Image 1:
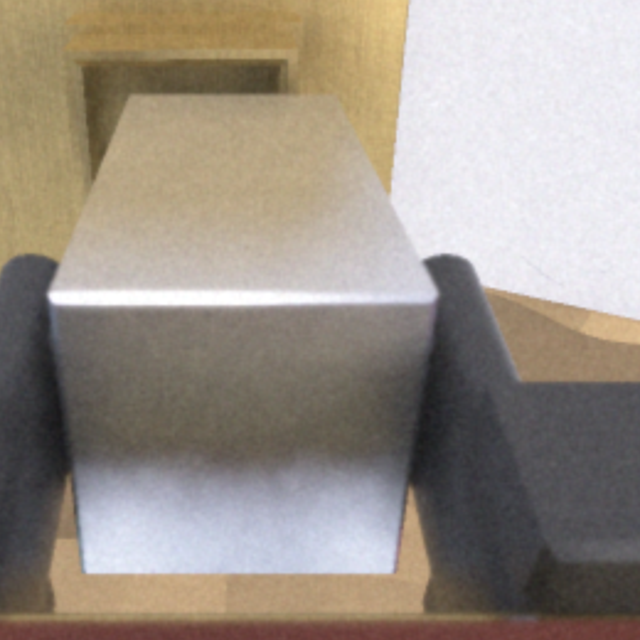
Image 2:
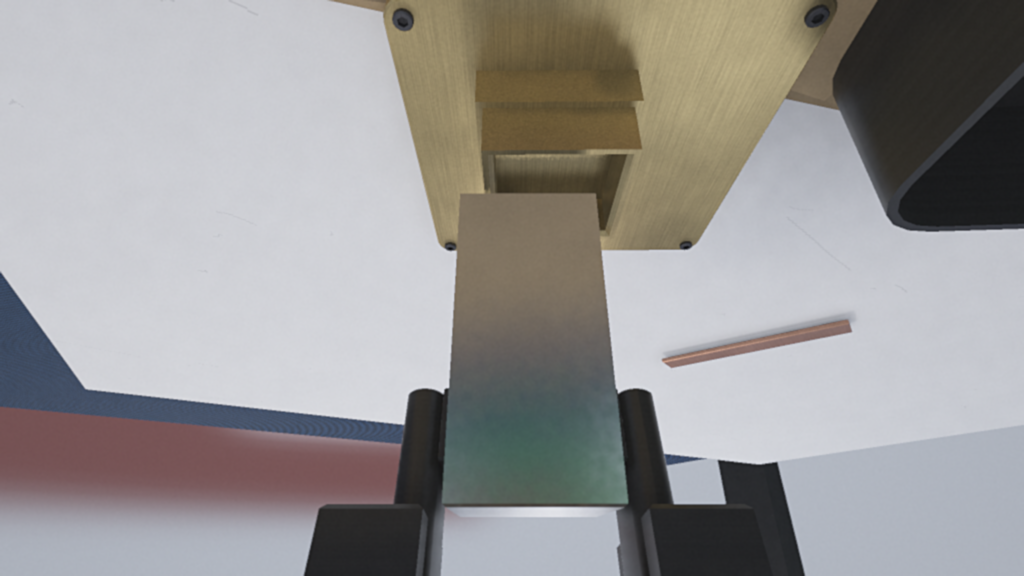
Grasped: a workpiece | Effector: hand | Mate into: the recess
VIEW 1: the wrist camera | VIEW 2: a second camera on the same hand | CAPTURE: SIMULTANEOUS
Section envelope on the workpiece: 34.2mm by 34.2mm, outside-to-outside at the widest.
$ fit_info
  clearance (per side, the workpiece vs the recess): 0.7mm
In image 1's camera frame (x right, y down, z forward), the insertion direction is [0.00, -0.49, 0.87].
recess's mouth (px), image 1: [183, 164]
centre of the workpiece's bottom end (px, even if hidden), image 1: [232, 192]
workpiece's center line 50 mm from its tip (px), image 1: [237, 334]
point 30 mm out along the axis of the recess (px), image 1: [175, 225]
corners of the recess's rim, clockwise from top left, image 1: [80, 68], [280, 66], [275, 250], [97, 251]
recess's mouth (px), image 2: [555, 200]
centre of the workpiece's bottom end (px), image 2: [525, 230]
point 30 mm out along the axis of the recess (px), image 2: [560, 289]
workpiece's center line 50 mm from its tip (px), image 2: [529, 405]
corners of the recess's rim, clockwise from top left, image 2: [493, 158], [628, 157], [605, 234], [497, 234]
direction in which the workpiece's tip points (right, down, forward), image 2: [0.00, -0.88, 0.47]
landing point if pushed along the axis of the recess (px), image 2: [525, 197]
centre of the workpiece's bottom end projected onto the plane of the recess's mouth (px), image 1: [231, 170]
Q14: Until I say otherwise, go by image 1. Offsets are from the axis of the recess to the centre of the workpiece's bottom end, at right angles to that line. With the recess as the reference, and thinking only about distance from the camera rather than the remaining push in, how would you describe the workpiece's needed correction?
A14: Closer to the camera
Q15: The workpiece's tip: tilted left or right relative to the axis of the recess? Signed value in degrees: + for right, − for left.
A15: 0
